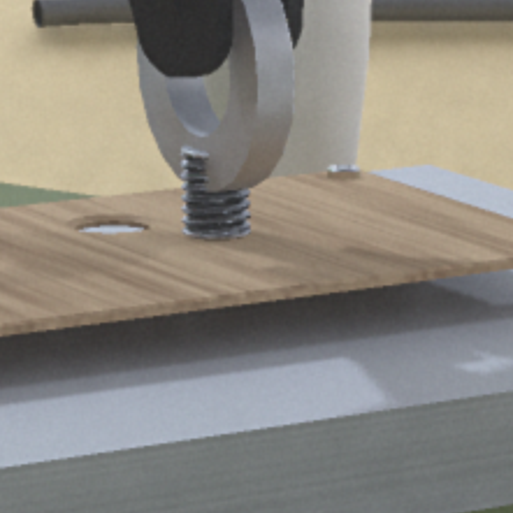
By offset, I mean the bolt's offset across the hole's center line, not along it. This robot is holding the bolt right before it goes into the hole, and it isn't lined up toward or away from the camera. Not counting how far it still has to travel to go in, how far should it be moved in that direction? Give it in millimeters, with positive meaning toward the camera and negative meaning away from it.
-8.6 mm
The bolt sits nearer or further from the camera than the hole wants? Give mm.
Nearer, 8.6 mm.
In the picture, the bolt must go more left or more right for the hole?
More left
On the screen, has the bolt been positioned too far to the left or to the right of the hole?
It has been positioned too far to the right.
